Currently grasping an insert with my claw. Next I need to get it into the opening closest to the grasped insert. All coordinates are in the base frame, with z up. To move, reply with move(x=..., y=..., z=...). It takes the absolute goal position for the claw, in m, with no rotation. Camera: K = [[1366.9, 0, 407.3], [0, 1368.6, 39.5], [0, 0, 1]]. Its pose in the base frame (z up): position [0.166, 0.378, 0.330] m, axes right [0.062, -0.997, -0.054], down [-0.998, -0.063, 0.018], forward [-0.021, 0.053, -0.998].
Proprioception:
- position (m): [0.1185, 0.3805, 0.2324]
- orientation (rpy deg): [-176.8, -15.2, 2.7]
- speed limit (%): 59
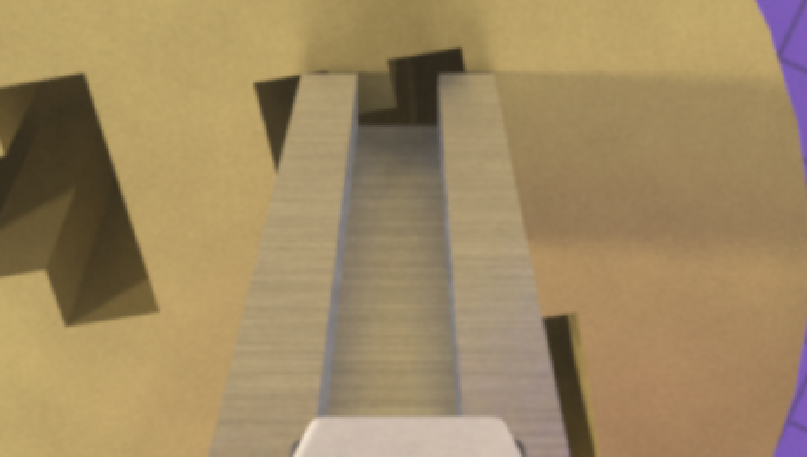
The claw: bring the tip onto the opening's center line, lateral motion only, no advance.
move(x=0.1178, y=0.3835, z=0.2324)
